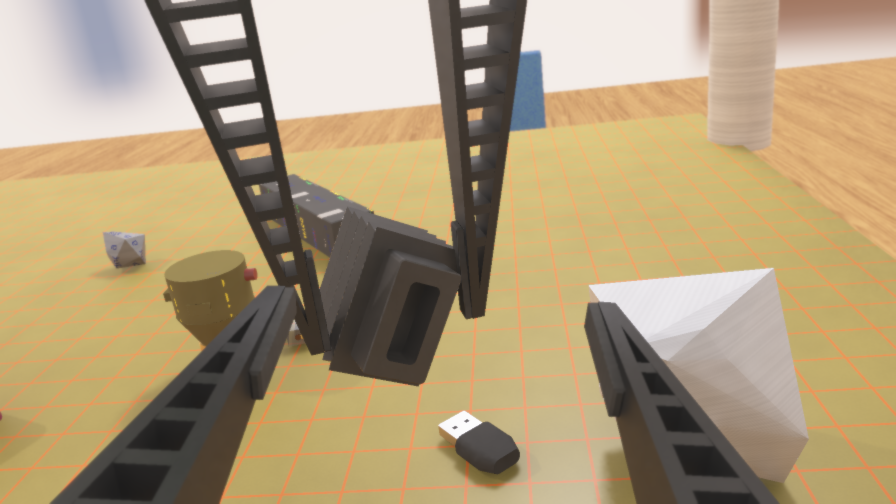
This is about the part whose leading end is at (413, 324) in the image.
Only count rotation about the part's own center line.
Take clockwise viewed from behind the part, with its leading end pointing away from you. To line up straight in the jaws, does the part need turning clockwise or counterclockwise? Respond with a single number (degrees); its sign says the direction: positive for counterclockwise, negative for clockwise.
-29
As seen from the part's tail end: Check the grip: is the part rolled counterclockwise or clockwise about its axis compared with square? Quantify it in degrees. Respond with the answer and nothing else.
29° counterclockwise
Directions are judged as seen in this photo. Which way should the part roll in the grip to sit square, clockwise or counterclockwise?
counterclockwise
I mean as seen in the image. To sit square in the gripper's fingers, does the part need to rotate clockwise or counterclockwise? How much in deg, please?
29° counterclockwise
